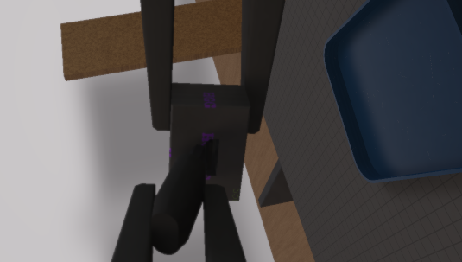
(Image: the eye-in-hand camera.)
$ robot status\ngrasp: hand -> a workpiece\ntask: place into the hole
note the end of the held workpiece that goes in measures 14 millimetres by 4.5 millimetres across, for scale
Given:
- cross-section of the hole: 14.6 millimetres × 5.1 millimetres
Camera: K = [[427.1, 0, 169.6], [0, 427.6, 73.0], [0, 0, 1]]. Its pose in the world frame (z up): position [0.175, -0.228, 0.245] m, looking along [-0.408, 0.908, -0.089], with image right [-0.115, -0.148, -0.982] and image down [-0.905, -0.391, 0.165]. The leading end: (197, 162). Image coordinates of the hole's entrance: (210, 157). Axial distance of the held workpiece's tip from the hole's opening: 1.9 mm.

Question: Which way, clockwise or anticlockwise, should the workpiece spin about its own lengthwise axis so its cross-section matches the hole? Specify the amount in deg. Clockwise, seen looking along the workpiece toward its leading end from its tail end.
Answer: 1.9 deg clockwise
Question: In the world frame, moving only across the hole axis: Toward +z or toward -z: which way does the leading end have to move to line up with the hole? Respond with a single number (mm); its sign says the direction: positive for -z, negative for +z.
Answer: 4
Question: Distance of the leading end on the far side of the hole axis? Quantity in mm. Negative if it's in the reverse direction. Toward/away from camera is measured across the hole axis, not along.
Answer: 0
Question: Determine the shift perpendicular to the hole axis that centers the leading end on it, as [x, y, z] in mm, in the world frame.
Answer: [0.0, -0.7, -4.2]
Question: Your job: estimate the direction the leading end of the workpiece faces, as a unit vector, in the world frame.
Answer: [-0.05, 0.89, -0.45]
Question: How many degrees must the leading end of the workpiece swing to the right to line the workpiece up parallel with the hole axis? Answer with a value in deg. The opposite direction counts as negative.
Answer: -16.8
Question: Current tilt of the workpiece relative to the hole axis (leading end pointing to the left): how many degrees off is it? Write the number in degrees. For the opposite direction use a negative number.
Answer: -16.8
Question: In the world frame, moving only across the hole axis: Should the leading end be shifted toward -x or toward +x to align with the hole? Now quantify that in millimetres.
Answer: 0 mm
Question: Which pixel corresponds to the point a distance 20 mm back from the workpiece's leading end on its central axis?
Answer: (180, 201)
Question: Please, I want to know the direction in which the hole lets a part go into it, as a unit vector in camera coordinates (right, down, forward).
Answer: [0.02, -0.41, 0.91]
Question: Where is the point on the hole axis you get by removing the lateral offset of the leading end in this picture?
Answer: (210, 161)
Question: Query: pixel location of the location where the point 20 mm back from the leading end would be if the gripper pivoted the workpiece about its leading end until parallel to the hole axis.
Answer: (200, 204)
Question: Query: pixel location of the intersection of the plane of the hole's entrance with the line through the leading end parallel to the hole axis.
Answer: (197, 158)
